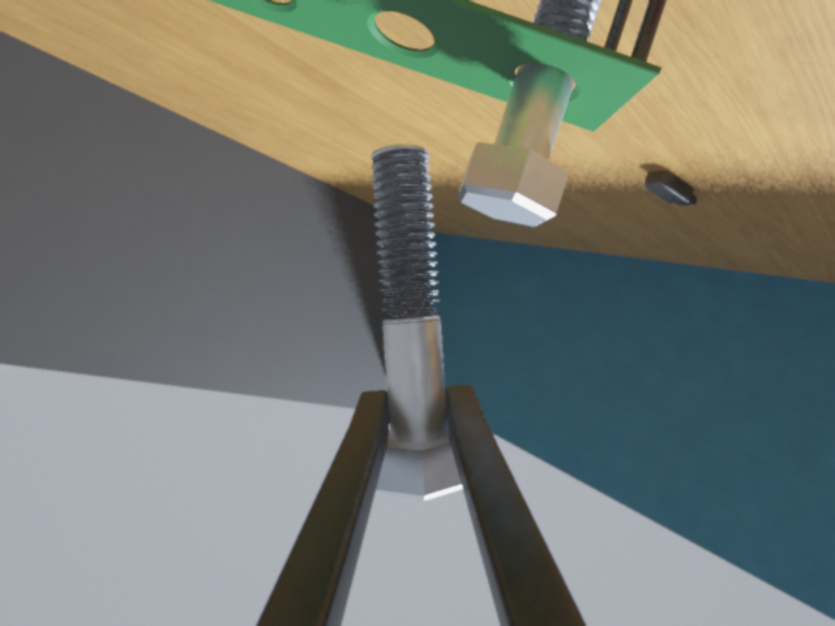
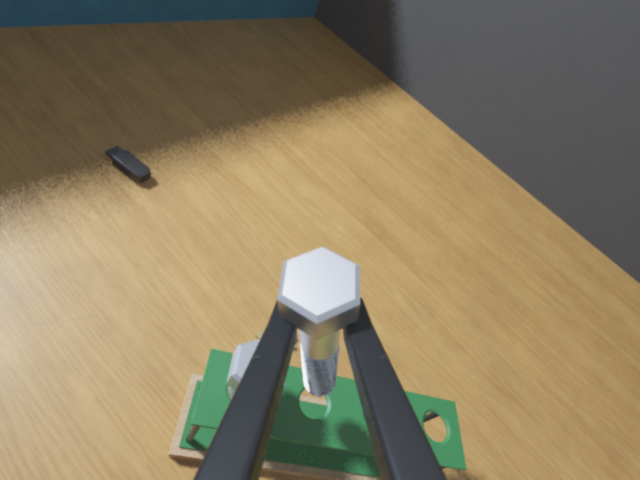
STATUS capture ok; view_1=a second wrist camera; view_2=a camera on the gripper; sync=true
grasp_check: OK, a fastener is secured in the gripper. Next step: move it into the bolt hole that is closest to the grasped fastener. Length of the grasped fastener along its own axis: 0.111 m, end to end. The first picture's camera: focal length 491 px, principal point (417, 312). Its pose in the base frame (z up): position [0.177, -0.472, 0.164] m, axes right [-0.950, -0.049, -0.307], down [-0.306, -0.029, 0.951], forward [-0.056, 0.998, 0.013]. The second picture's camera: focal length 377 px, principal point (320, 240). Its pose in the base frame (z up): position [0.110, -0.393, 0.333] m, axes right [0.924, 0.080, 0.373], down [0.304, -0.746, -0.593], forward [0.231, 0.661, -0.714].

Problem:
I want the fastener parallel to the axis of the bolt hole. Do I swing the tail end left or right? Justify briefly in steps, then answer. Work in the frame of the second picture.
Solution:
Tip at (319, 381)
50 mm back along its center line: (319, 346)
If it were straight, that would be at (356, 349)
The difference has a component of 33.6 px left
At about 1.8 px/mm, that's 33.6 / 1.8 = 18.7 mm
Its tail end leans asin(18.7 / 50) = 22° that way, so its tip points right
Final answer: right
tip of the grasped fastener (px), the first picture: (399, 153)
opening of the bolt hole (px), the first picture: (403, 36)
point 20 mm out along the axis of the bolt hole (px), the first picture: (384, 93)
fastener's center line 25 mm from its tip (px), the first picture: (404, 227)
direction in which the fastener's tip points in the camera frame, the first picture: [-0.07, -1.00, -0.01]
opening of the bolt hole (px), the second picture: (314, 402)
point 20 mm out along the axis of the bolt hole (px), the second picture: (325, 393)
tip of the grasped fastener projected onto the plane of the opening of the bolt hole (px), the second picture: (299, 398)
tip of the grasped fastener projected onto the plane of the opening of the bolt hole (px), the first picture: (433, 47)
